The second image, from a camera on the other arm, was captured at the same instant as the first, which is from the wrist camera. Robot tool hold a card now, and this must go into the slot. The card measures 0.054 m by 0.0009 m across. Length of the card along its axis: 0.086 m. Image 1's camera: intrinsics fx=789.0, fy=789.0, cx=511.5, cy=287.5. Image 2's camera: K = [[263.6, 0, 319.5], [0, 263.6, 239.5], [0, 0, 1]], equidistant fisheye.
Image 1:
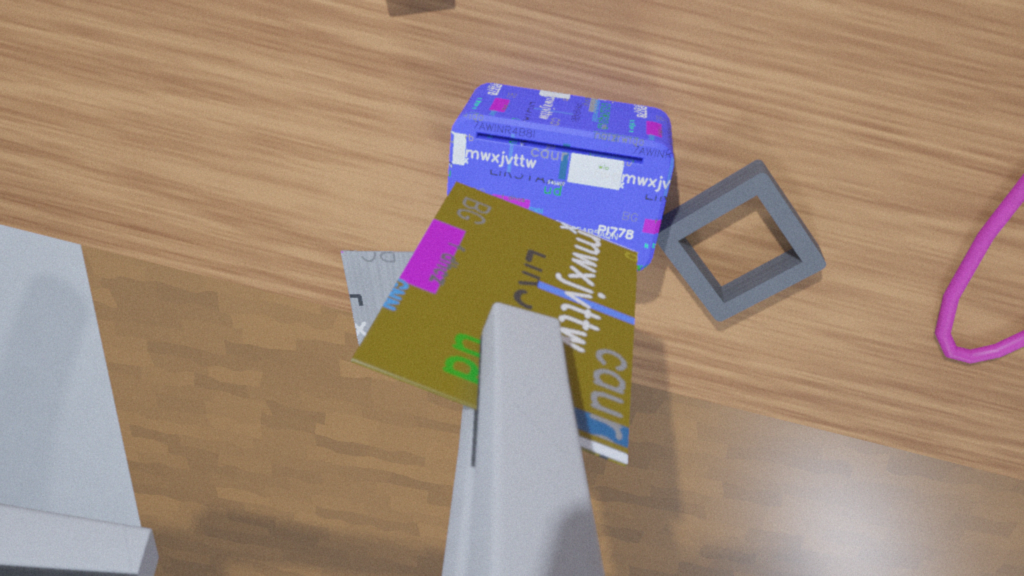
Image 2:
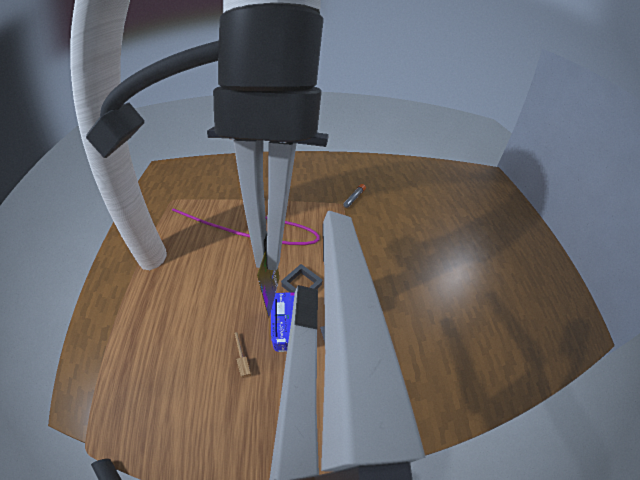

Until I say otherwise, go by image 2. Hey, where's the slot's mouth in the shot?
(276, 317)
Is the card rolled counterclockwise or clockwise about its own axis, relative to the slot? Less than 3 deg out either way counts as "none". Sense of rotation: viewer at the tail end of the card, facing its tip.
clockwise
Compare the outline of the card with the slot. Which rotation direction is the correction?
Counterclockwise
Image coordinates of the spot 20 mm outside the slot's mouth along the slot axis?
(275, 310)
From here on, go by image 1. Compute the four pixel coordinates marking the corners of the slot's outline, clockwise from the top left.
(477, 132), (642, 158), (641, 164), (476, 138)
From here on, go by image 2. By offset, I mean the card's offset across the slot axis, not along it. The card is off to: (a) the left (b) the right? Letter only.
b
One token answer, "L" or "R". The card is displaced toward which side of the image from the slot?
R
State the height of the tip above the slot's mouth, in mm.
48.9 mm
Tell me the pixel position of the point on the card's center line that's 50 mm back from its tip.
(269, 273)
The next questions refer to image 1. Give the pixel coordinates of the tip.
(547, 217)
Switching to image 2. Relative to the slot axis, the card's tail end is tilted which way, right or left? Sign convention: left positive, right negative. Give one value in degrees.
1
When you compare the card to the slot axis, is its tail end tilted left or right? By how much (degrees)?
left, 1 deg
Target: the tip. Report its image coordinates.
(274, 297)
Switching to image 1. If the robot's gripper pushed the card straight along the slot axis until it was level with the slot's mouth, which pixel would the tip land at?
(563, 152)
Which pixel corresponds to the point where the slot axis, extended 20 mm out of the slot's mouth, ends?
(552, 172)
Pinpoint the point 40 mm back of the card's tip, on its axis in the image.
(525, 289)
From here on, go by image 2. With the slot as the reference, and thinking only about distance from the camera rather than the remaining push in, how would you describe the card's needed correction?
Closer to the camera
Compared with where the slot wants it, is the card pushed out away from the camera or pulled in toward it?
Pushed out
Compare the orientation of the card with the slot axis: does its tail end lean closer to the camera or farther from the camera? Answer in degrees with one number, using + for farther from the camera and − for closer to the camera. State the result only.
-1
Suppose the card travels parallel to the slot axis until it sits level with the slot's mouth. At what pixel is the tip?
(277, 315)
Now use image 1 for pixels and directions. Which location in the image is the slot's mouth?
(558, 148)
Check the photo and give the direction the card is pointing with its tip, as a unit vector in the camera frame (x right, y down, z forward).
[0.16, -0.49, 0.85]
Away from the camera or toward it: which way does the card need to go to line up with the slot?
toward
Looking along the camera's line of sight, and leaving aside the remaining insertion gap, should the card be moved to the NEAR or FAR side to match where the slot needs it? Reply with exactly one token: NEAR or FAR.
NEAR
